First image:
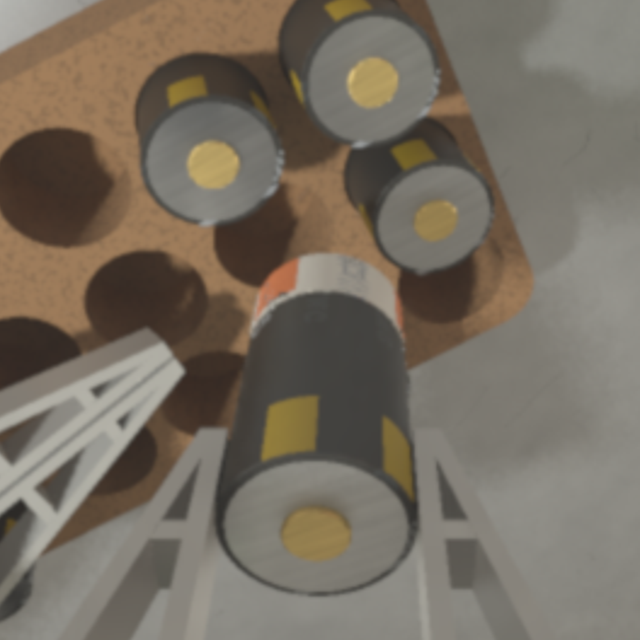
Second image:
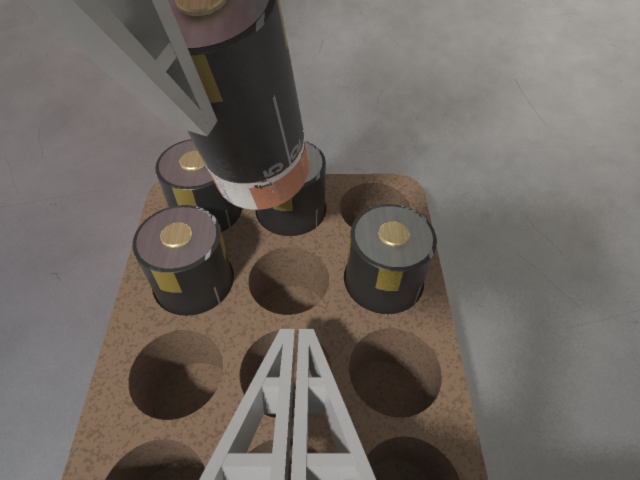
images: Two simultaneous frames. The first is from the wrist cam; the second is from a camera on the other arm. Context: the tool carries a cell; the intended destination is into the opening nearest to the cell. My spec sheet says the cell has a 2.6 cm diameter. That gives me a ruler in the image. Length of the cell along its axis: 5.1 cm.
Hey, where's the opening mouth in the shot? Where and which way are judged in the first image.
[274, 237]

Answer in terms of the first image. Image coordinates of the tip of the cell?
[328, 315]

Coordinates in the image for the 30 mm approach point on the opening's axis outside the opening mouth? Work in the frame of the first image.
[296, 308]

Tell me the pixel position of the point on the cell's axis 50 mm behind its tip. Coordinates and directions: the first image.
[316, 530]

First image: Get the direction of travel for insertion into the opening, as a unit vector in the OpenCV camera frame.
[-0.23, -0.49, 0.84]

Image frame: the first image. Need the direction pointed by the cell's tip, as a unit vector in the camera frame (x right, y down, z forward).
[0.00, -0.49, 0.87]

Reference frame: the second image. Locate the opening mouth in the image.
[288, 279]

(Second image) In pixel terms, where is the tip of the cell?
[262, 168]

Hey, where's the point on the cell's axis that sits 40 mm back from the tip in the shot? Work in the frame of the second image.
[219, 47]

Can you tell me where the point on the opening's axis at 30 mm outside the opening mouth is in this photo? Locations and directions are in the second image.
[284, 222]

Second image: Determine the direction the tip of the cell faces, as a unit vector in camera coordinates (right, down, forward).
[0.09, 0.44, 0.89]

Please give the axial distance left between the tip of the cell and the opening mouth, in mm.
45.0 mm

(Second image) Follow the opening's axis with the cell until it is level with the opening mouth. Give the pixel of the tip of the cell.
[273, 263]

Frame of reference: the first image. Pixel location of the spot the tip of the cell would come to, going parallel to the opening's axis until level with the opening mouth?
[288, 205]

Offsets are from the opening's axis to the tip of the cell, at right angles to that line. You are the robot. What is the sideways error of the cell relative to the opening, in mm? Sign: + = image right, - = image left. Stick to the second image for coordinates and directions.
-4.8 mm

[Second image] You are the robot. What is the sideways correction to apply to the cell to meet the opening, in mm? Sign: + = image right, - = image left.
+4.8 mm

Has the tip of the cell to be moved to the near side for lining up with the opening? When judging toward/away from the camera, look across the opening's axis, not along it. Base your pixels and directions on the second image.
yes

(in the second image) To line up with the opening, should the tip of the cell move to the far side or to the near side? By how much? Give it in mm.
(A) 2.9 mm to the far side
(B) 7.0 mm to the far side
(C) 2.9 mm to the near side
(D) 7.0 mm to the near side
D

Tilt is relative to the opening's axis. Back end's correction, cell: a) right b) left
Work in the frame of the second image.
a

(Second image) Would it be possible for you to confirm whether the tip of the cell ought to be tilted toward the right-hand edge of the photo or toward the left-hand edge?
It ought to be tilted toward the left-hand edge.

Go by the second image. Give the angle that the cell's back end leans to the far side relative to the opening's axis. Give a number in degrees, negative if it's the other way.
-11

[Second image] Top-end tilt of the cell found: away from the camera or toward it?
The top end is tilted 11° toward the camera.

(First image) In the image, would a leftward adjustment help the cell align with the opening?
Yes

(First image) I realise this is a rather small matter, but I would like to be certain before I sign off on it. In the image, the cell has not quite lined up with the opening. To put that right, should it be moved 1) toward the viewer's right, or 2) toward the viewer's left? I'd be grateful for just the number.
2

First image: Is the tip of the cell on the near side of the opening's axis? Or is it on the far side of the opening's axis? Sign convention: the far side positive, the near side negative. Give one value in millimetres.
-6.6

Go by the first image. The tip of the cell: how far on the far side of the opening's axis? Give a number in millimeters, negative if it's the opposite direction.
-6.6
